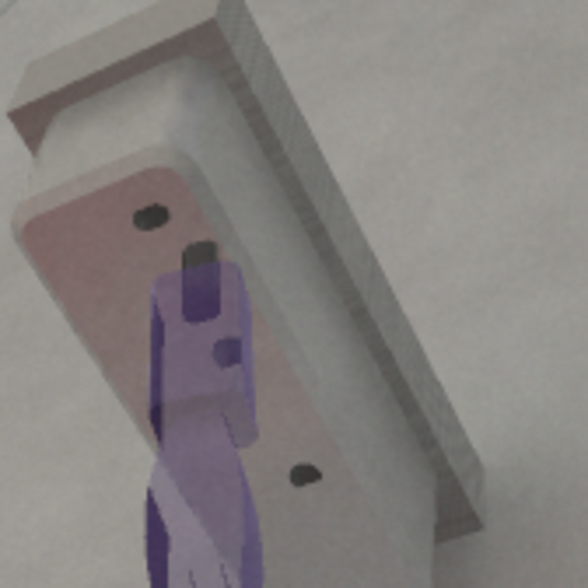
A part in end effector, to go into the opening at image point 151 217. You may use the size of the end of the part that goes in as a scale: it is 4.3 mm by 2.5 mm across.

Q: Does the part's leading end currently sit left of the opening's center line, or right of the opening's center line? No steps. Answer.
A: right

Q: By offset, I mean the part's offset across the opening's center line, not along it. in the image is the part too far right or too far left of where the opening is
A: too far right

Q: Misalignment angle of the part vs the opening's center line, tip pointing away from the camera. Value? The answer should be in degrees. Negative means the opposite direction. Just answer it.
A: -1

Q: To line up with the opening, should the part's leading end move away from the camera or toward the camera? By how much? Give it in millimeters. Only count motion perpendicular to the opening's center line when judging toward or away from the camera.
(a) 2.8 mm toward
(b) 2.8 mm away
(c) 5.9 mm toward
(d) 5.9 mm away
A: d

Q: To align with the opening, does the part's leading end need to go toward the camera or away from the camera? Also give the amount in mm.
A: away, 5.9 mm

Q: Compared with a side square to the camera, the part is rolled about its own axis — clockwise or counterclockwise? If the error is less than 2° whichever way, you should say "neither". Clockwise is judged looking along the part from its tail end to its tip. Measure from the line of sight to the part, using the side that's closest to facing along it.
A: counterclockwise

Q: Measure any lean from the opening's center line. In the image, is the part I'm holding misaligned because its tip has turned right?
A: No

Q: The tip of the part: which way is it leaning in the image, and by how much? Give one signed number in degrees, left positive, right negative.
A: 8°

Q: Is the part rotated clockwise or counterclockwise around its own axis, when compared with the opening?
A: clockwise

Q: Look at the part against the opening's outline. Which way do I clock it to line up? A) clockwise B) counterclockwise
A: B

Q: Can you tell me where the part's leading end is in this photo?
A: [200, 250]

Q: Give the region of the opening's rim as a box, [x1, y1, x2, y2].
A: [132, 203, 169, 231]

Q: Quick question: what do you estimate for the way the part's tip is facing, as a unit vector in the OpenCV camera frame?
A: [-0.01, -0.72, 0.69]

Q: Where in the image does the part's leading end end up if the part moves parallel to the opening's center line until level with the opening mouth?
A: [215, 191]

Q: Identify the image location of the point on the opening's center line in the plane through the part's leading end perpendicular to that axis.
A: [134, 276]
